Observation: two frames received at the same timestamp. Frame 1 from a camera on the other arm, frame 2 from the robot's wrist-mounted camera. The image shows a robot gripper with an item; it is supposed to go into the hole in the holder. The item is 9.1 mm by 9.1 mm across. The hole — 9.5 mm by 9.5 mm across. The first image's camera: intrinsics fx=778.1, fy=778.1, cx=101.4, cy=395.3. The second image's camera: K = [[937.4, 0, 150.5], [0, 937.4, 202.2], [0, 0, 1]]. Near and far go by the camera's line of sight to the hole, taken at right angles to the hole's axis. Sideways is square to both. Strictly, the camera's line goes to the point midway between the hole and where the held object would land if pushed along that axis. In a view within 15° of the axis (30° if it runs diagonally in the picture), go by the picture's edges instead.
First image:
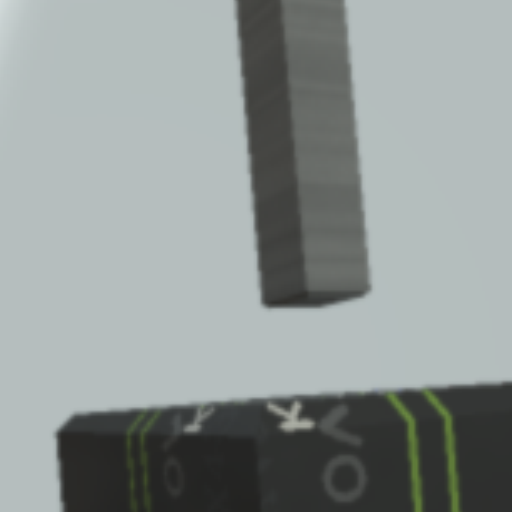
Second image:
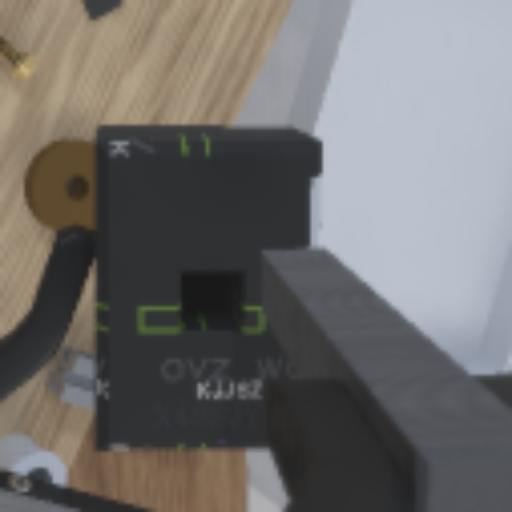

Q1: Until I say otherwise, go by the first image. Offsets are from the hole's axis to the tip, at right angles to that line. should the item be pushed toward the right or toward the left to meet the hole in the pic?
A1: toward the left

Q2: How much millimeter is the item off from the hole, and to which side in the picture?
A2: 5.0 mm to the right

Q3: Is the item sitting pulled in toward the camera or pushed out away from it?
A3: Pushed out away from the camera, 11.0 mm.
